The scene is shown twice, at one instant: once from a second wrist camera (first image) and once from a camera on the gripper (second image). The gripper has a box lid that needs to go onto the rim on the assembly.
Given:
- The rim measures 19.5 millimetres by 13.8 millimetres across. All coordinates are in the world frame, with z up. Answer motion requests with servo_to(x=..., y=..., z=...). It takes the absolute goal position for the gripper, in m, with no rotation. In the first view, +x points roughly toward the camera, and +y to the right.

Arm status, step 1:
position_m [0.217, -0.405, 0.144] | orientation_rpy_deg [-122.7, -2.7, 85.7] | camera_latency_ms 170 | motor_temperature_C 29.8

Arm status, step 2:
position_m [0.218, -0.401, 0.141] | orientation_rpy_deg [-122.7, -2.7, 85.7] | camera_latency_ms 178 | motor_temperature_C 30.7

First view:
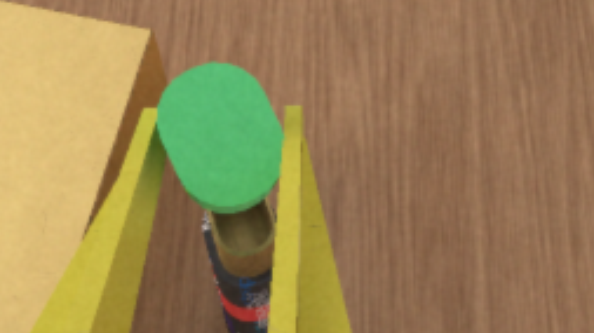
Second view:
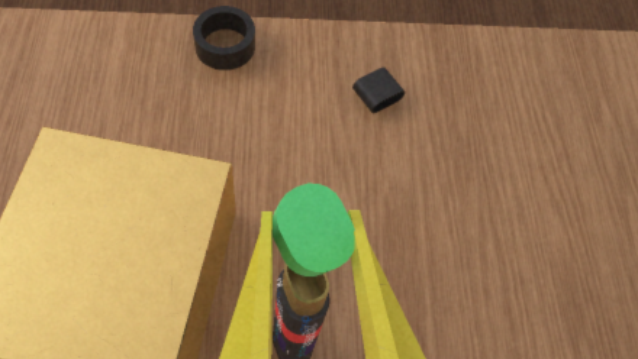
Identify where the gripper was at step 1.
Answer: [0.217, -0.405, 0.144]
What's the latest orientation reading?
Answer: [-122.7, -2.7, 85.7]
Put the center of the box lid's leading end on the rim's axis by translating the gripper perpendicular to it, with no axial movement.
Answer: servo_to(x=0.221, y=-0.399, z=0.141)
